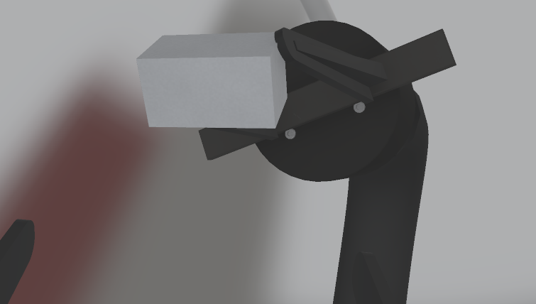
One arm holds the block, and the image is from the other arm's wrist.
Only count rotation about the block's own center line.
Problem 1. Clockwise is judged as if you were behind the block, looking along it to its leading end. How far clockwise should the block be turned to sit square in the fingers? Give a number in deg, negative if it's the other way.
23

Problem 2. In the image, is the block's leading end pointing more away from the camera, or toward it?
Toward

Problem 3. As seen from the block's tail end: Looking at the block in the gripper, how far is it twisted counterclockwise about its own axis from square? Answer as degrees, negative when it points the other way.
23

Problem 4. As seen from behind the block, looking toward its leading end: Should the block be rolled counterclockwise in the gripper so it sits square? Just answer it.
No
